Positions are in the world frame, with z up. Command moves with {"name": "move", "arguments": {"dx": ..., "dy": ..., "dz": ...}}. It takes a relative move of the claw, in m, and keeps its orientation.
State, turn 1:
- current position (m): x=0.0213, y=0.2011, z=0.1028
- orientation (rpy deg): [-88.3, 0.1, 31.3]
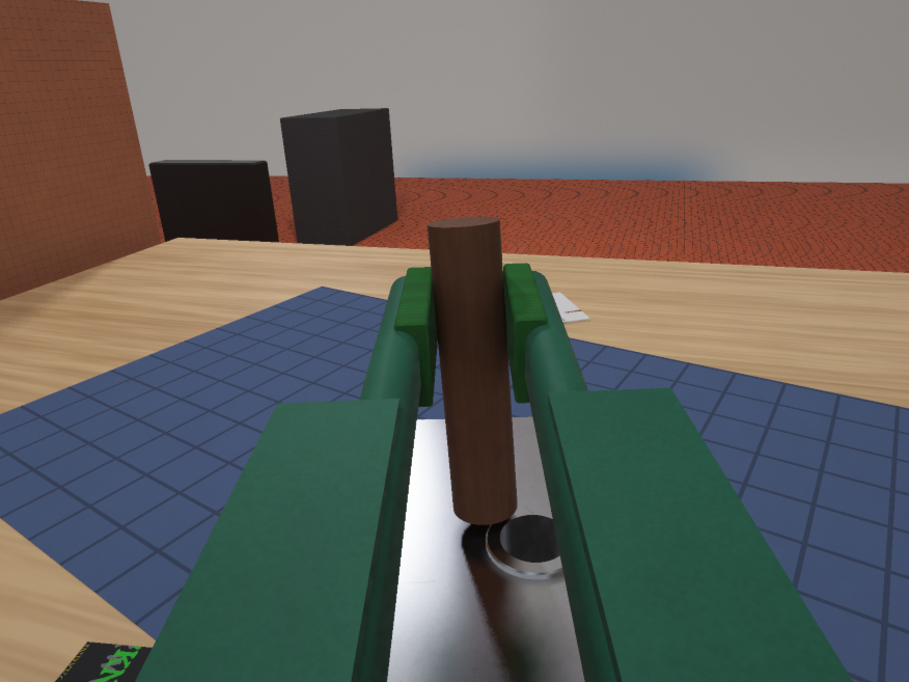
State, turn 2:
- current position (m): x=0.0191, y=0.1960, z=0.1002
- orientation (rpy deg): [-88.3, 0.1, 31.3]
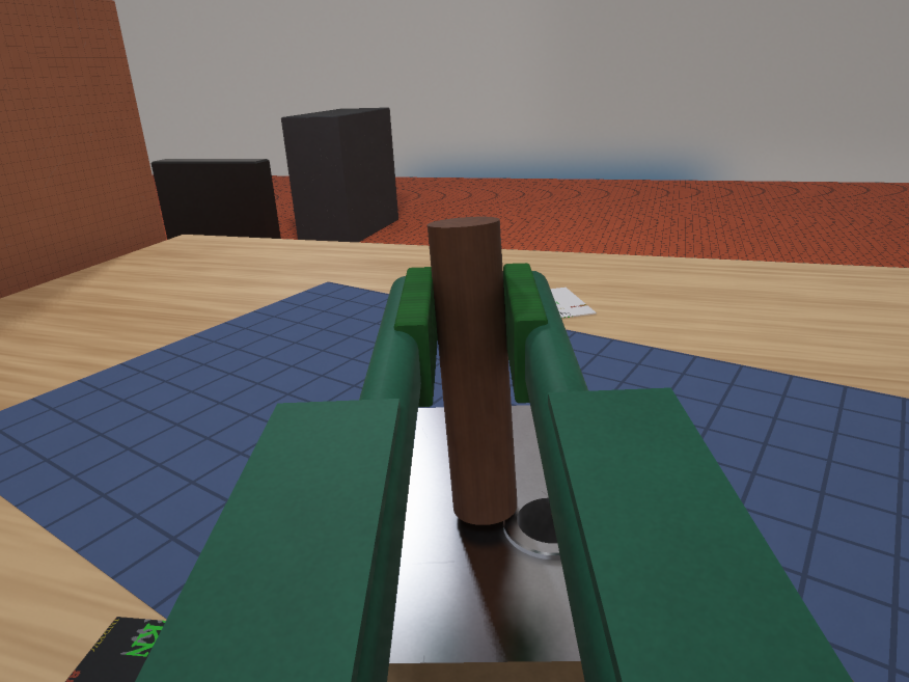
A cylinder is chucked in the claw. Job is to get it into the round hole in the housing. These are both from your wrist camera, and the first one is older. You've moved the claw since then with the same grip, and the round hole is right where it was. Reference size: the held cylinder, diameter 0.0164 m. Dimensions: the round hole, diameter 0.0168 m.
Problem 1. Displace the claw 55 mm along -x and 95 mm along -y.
{"name": "move", "arguments": {"dx": -0.0550, "dy": -0.0950, "dz": 0.0000}}
